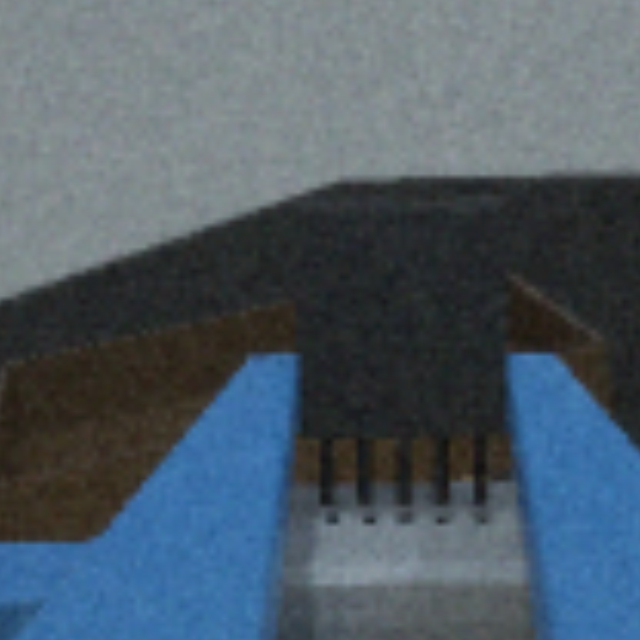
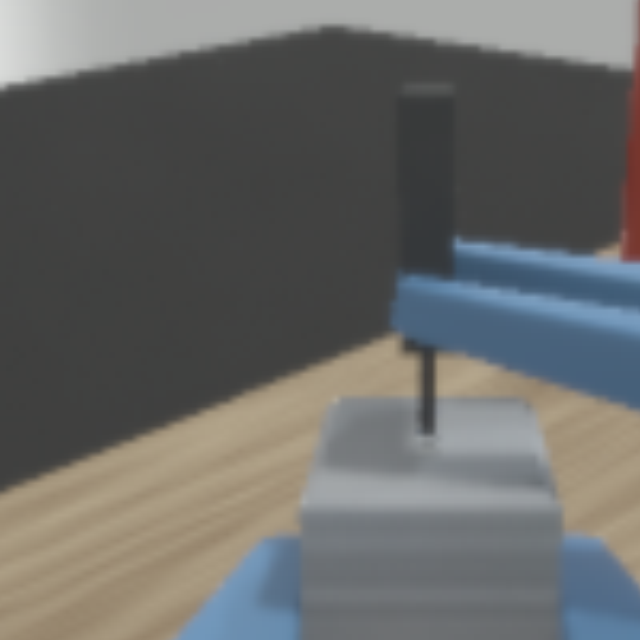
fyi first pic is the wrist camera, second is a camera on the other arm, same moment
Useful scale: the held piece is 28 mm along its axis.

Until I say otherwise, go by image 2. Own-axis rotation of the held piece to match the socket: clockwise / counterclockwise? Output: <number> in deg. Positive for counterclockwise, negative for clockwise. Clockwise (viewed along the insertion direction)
0

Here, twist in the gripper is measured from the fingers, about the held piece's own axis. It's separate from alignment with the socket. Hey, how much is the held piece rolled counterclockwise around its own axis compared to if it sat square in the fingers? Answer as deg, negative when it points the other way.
0

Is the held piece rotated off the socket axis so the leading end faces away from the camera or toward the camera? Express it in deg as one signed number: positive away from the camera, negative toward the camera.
0
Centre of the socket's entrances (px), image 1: (405, 519)
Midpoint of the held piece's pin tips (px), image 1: (403, 502)
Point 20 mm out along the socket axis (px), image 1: (403, 310)
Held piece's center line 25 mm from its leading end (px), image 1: (400, 239)
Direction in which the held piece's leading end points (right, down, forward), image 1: [0.01, 0.98, 0.19]
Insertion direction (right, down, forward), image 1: [0.01, 0.98, 0.19]
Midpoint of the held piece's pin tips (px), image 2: (427, 412)
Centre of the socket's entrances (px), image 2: (427, 429)
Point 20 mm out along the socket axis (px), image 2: (427, 205)
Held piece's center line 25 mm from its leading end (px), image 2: (427, 128)
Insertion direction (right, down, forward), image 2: [0.00, 0.97, 0.24]
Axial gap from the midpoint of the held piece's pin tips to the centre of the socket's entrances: 2 mm
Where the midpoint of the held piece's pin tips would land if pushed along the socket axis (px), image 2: (427, 430)
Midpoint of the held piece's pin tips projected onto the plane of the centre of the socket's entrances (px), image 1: (403, 519)
